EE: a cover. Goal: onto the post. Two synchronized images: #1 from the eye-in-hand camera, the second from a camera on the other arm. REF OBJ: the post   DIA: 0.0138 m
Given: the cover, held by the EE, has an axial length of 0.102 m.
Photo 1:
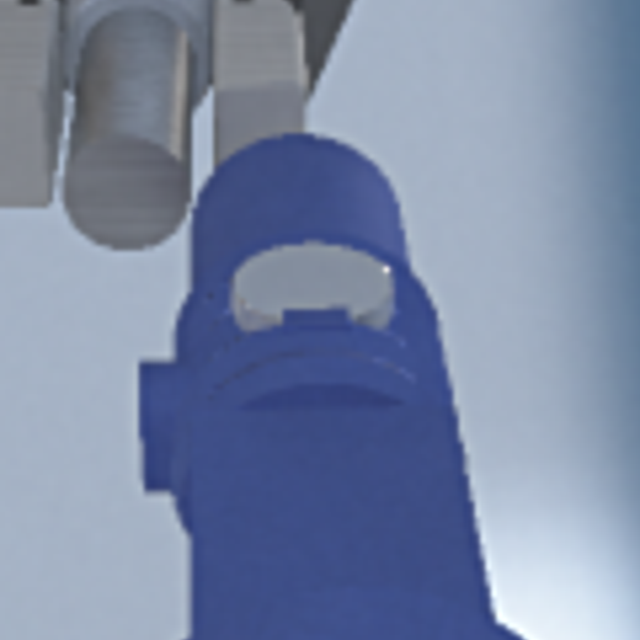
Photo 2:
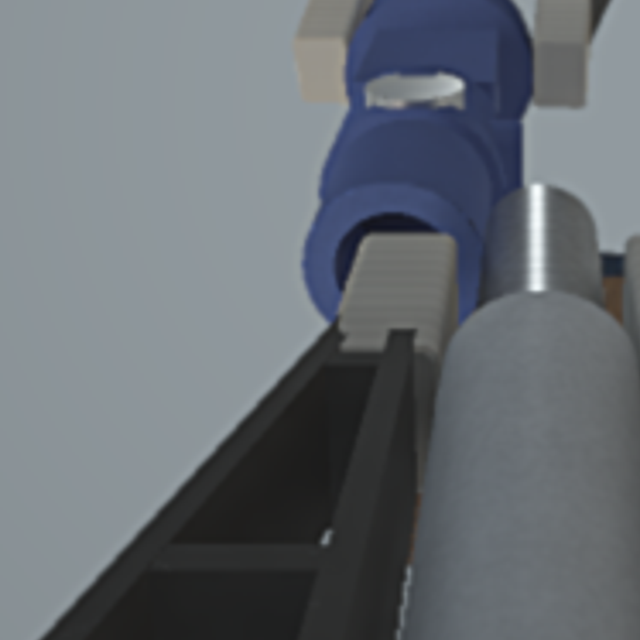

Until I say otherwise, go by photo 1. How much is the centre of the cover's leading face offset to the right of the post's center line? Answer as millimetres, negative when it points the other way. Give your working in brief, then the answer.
Leading end at [296, 229], post at [126, 194]
Gap along the axis ≈ 0.5 mm
Pushed straight on, it lands at [295, 227]
Its miss has a component of 169.9 px to the right
Scale that way ≈ 9.37 px/mm
Offset = 169.9 / 9.37 = 18.1 mm
Answer: 18.1
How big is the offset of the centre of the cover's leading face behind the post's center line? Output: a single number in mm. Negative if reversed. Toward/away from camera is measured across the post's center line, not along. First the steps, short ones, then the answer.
Photo 1: leading end at [296, 229], post at [126, 194]
Photo 2: leading end at [394, 268], post at [540, 238]
Let g be the gap along the axis, d the offset away from photo 1's camera, and s the offset to the right in photo 1
s ≈ 18.1 mm
In photo 1 it looks 2.0 mm out along the axis: 0.46 g + 0.88 d - 0.08 s = 2.0
In photo 2 it looks -3.7 mm out along the axis: 0.39 g - 0.92 d - 0.03 s = -3.7
Solving: g = 0.5 mm, d = 3.6 mm
Answer: 3.6
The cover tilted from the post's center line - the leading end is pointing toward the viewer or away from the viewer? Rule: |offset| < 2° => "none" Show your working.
If it were straight, the cover would be seen about 29° from end-on
It's seen about 28° from end-on
Its back end leans 29 - 28 = 1° toward the viewer, so its leading end points away from the viewer
Answer: none
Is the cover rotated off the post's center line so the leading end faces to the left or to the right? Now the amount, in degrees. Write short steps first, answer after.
Leading end at [296, 229]
50 mm back along its center line: [321, 503]
If it were straight, that would be at [314, 506]
The difference has a component of 6.8 px to the right
At about 11.51 px/mm, that's 6.8 / 11.51 = 0.6 mm
Its back end leans asin(0.6 / 50) = 1° that way, so its leading end points to the left
Answer: Left, 1°
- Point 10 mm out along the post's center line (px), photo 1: [122, 240]
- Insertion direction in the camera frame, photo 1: [-0.04, -0.59, 0.81]
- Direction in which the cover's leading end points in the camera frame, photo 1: [-0.05, -0.58, 0.81]
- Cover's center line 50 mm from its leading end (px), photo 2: [425, 137]
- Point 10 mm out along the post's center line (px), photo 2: [540, 207]
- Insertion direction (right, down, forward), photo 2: [0.00, 0.29, -0.96]
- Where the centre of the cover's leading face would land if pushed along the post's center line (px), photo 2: [393, 270]
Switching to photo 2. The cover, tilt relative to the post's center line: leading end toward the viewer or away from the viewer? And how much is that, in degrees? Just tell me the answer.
0°
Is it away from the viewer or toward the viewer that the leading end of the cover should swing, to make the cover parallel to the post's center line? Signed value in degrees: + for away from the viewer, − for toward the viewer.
0
